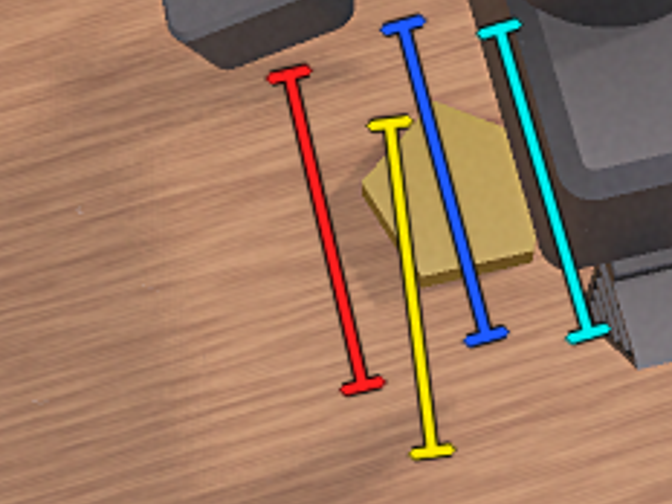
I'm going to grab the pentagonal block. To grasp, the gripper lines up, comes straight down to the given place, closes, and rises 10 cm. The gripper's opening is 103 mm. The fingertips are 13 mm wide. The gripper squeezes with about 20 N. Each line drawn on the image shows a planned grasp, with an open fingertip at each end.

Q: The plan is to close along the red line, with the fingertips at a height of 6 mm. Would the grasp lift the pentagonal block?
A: No.
